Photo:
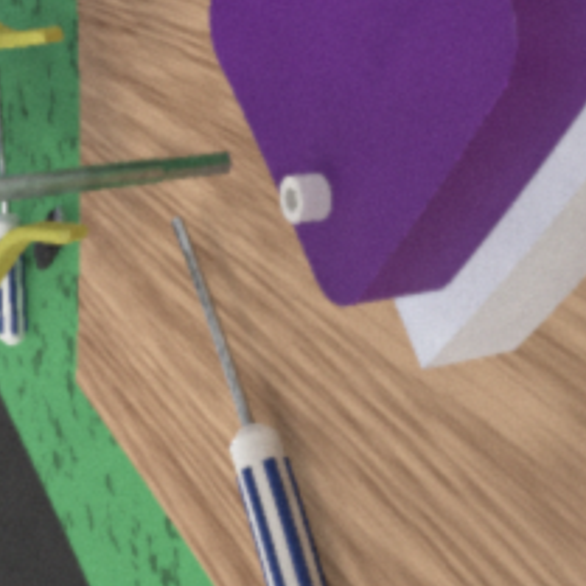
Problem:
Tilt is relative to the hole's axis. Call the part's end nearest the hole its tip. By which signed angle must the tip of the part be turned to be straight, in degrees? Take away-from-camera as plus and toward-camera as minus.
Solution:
+3°

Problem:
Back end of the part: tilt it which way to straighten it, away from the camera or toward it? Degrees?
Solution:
Toward the camera, 3°

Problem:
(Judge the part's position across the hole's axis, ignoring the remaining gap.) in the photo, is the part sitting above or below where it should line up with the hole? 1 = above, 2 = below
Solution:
1

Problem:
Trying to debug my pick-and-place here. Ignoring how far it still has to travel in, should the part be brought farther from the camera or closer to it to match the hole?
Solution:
Farther

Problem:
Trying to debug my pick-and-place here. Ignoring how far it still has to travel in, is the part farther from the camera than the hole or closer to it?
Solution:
Closer
